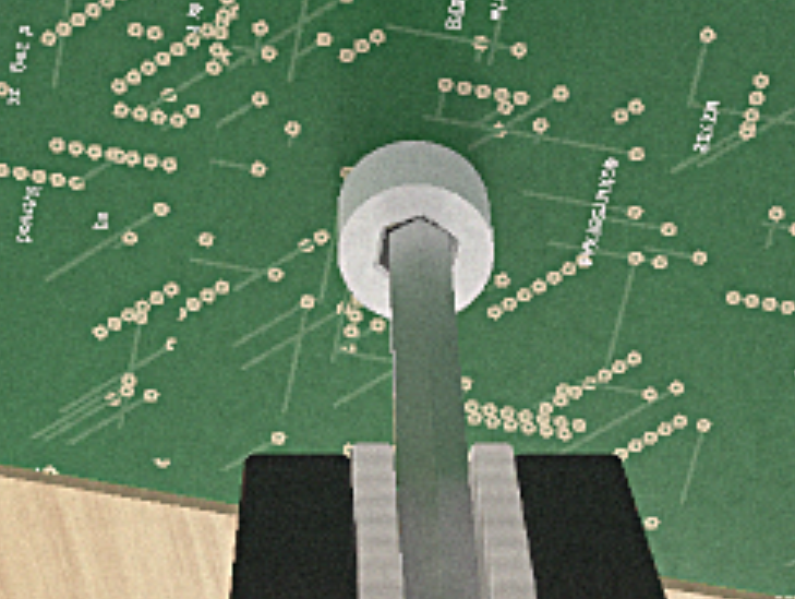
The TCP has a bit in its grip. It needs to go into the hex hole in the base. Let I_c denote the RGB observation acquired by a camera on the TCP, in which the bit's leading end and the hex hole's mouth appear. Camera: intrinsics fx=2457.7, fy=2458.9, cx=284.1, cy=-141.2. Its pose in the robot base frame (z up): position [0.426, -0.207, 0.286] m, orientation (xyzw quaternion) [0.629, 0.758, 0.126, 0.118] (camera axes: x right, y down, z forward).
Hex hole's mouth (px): [416, 254]
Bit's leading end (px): [418, 246]
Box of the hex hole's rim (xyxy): [379, 221, 452, 287]
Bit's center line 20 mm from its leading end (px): [428, 402]
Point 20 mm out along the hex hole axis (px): [425, 410]
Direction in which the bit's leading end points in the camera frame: [0.02, -0.34, 0.94]
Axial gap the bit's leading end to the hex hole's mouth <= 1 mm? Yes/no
Yes
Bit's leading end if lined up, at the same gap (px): [416, 255]
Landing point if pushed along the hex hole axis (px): [418, 245]
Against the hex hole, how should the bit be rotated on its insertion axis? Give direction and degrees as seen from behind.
Clockwise 10°
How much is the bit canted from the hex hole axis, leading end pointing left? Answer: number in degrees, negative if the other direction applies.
0
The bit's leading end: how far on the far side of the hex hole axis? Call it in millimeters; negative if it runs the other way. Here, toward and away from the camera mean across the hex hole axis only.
-1
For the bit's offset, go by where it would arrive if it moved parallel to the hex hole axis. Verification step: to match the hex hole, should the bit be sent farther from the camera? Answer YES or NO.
YES
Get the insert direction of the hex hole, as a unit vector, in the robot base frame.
[0.00, 0.00, -1.00]
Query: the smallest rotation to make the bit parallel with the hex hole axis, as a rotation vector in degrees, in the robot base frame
[0, 0, 0]
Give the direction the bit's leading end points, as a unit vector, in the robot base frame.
[0.00, 0.00, -1.00]
